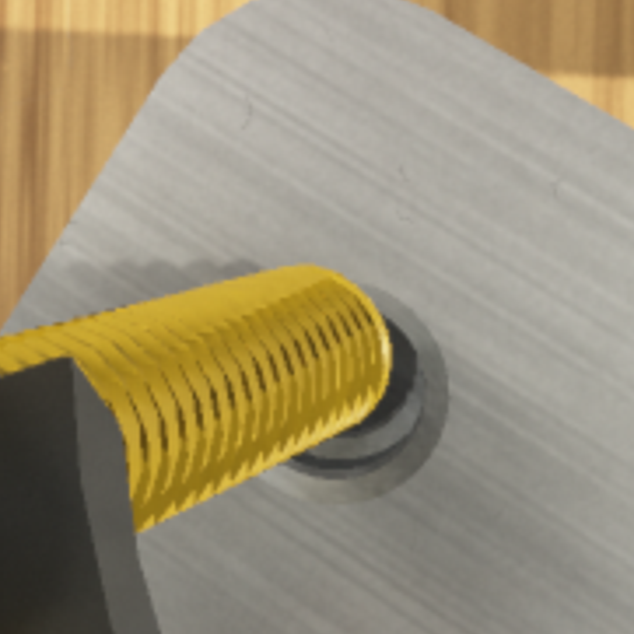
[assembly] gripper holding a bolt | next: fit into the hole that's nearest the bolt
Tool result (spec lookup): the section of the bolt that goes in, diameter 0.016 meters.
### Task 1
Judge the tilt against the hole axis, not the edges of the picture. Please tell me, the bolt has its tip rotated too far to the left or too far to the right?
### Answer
Too far to the right.
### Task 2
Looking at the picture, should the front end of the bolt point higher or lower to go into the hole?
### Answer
lower
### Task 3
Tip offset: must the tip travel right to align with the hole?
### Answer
Yes
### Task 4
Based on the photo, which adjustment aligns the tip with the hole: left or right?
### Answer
Right
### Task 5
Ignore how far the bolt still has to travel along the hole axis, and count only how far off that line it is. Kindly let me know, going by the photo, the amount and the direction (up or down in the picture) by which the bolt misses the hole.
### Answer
Up, 4.1 mm
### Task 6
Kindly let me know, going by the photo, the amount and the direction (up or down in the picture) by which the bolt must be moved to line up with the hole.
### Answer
Down, 4.1 mm
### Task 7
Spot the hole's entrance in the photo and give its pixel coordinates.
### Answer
(330, 391)
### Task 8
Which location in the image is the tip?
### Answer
(310, 350)
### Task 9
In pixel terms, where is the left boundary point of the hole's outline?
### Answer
(238, 388)
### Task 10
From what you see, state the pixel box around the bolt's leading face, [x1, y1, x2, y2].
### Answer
[237, 271, 387, 429]
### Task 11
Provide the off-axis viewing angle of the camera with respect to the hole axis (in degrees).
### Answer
6.4°
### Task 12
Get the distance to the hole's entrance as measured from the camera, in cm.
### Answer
14.2 cm
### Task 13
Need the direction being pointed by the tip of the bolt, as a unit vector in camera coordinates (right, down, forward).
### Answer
[0.58, -0.08, 0.81]
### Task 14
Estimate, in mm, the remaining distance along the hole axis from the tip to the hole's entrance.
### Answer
Can't tell exactly from nearly end-on: about 0 to 14 mm. A look from the side would help.
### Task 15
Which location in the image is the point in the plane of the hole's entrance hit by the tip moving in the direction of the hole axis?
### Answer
(311, 346)
